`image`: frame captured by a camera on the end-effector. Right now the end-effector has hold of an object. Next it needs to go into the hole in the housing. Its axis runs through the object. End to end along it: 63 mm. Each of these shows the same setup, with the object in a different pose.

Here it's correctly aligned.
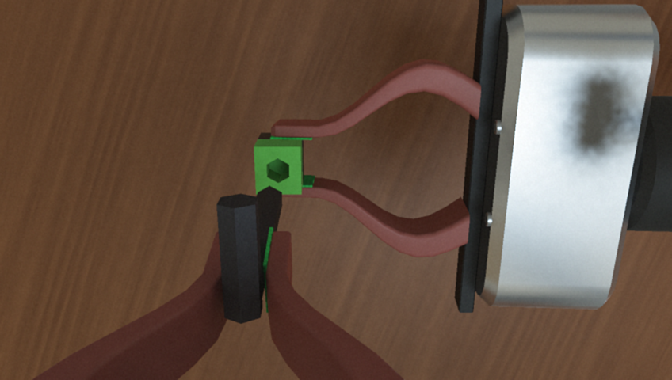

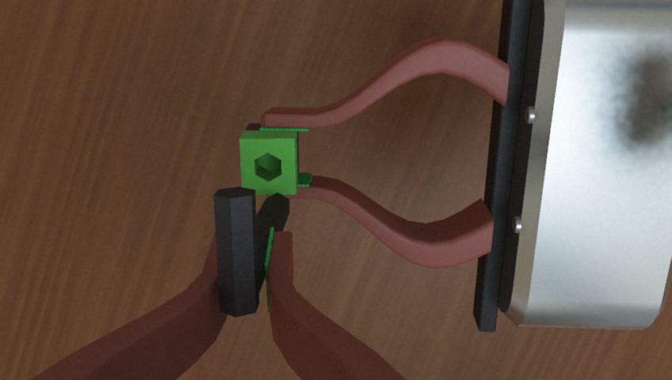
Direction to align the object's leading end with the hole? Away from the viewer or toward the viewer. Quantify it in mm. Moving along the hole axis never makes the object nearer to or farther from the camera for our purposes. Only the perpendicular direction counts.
11 mm toward

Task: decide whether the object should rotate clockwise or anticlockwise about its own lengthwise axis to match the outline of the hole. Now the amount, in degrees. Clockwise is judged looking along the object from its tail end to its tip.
0°

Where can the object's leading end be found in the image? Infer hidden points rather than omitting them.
(277, 205)

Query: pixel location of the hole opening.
(268, 167)
